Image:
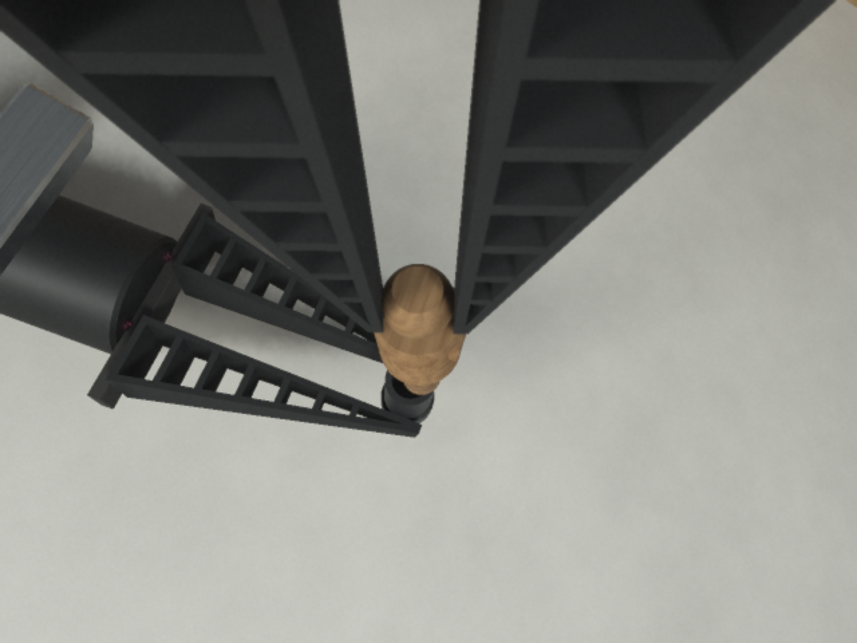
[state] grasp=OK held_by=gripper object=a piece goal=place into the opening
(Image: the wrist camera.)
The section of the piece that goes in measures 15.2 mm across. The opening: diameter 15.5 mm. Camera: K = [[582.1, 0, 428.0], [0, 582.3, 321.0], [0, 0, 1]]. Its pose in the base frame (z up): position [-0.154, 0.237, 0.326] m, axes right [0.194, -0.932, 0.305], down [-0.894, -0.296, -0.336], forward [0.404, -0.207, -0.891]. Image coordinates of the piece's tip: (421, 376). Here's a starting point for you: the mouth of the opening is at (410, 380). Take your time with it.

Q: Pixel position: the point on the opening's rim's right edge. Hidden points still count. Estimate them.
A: (428, 383)
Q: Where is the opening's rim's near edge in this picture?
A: (406, 397)
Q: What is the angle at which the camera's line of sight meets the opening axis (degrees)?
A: 18
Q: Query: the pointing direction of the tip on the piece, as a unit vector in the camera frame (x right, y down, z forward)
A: [0.00, 0.34, 0.94]
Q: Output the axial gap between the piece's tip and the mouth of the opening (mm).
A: 11.9
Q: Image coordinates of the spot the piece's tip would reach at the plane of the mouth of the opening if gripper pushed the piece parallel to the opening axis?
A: (419, 385)
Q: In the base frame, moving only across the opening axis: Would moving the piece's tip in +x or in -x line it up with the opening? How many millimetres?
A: 1.2 mm +x
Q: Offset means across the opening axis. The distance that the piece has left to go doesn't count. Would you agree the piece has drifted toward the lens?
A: Yes
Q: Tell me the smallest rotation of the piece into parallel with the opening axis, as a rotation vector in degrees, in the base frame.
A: [4, 4, -1]
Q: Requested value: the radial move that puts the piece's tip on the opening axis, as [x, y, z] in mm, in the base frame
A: [1.2, 4.1, -1.0]
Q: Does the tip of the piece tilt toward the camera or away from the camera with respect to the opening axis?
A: Away
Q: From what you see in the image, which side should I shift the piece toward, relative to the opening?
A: The left
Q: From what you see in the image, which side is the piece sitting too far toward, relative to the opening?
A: The right
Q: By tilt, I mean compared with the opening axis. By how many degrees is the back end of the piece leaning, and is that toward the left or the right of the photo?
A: 4°, toward the left.
